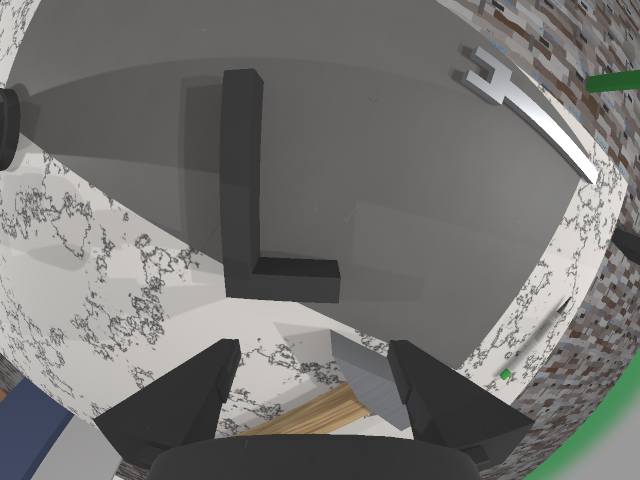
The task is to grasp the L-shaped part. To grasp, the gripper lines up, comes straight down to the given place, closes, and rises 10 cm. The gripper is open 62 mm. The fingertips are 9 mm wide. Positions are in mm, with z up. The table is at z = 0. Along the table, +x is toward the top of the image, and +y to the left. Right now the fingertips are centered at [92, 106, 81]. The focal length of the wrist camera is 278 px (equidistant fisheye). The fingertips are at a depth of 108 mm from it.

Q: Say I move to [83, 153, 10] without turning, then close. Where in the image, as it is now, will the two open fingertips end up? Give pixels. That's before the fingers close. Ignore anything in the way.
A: [201, 287] and [290, 291]

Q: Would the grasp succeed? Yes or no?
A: No

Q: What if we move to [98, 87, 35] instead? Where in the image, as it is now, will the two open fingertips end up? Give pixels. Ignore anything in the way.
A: [291, 287] and [402, 286]

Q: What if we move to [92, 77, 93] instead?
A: [307, 370] and [459, 359]
